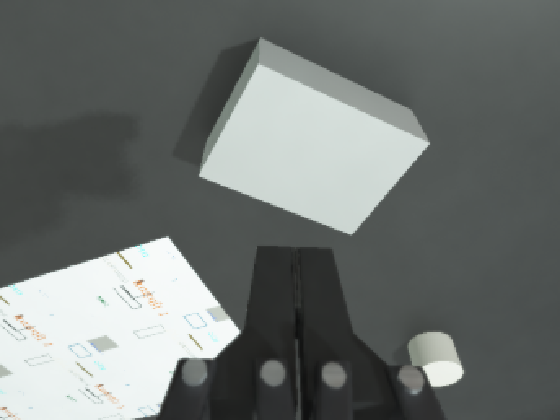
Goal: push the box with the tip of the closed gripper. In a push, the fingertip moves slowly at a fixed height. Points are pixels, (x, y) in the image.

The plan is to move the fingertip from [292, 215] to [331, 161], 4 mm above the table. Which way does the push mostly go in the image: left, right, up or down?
up

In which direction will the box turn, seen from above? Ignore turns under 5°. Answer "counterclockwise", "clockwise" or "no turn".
counterclockwise
